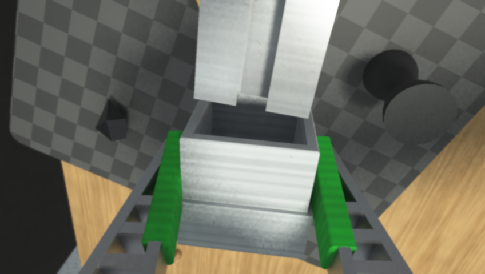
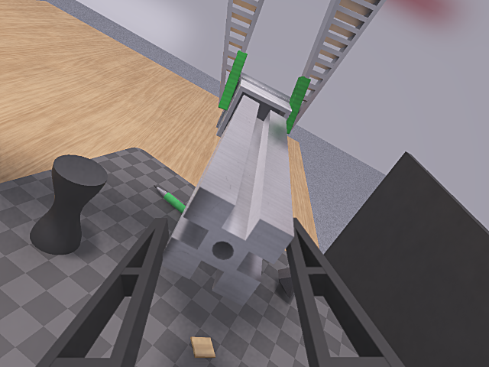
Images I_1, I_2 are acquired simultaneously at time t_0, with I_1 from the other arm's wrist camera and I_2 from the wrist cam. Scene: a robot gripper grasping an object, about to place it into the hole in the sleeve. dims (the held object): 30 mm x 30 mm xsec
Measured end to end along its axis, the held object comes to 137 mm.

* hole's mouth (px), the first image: (253, 113)
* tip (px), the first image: (256, 87)
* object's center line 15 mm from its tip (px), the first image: (264, 36)
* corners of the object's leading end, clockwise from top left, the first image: (216, 63), (304, 78), (308, 118), (193, 98)
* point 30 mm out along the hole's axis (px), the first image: (262, 12)
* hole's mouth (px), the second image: (253, 123)
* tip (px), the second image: (253, 127)
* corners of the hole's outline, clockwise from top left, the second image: (242, 91), (285, 113), (263, 153), (222, 133)
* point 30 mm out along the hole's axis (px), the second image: (253, 137)
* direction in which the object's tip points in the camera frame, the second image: [0.11, -0.40, 0.91]
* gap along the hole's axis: 8.9 mm
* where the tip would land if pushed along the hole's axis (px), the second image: (253, 123)
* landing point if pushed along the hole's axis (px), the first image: (253, 113)

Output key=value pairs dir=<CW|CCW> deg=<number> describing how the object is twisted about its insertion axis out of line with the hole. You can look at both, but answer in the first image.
dir=CW deg=2.2

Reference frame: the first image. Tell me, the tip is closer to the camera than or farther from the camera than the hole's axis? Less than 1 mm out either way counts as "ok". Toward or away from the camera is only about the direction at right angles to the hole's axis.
ok

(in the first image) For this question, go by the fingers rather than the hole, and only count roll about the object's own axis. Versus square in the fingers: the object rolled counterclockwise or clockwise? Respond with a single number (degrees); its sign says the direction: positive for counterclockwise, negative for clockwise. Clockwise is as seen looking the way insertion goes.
-28.3

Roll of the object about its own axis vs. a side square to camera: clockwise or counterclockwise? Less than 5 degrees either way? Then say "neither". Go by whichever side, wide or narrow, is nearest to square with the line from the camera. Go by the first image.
neither

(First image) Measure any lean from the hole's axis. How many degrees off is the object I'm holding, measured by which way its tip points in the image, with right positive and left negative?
-3.8°

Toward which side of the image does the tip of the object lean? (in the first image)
Left
